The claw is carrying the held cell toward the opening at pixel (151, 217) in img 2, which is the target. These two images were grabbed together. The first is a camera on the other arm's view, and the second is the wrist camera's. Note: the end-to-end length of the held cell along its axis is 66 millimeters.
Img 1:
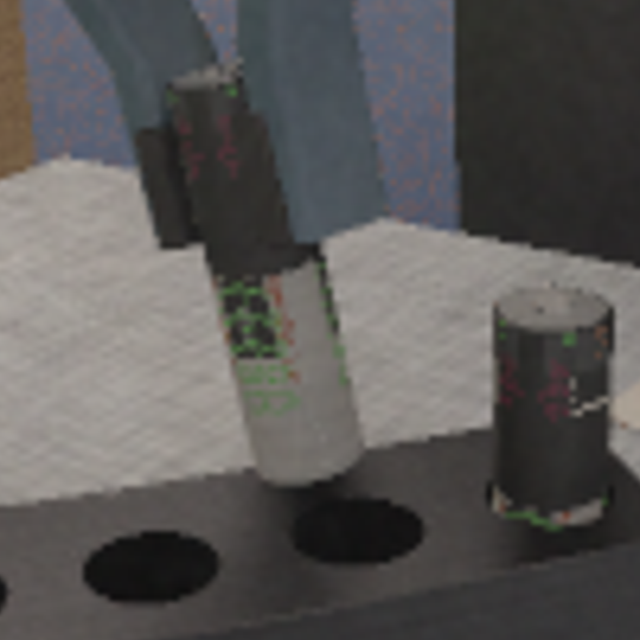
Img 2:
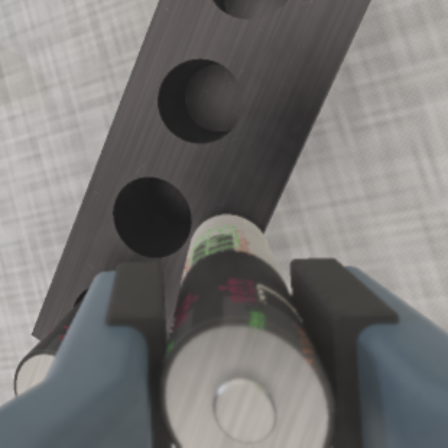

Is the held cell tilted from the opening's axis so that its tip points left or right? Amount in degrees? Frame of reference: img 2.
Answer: left, 8.1°
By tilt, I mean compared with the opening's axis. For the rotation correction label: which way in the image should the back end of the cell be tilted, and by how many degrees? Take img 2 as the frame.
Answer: Left, 8.1°
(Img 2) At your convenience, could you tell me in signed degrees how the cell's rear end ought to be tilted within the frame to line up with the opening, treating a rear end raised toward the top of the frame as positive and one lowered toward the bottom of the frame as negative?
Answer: -5.0°
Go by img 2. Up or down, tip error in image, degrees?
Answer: Down 5.0°
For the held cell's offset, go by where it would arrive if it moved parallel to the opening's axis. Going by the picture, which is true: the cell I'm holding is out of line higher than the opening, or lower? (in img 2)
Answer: lower
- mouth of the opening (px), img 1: [357, 530]
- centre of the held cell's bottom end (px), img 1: [310, 459]
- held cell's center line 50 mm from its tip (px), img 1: [245, 166]
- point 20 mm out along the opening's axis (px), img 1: [352, 414]
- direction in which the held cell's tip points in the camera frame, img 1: [0.19, 0.95, 0.26]
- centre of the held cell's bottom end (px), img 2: [229, 253]
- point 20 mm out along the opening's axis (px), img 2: [125, 240]
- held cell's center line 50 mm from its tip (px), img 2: [237, 345]
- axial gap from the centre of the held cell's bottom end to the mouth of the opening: 0.0024 m
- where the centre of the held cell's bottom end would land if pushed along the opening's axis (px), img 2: [230, 250]
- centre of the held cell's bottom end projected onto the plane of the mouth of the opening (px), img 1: [311, 471]
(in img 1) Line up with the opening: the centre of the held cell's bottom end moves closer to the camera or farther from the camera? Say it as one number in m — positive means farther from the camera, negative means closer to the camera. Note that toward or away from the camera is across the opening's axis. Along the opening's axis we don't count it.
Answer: -0.0194
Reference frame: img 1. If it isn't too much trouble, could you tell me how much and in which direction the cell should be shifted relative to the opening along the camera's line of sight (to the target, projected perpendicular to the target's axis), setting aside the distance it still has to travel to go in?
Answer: 19.4 mm toward the camera
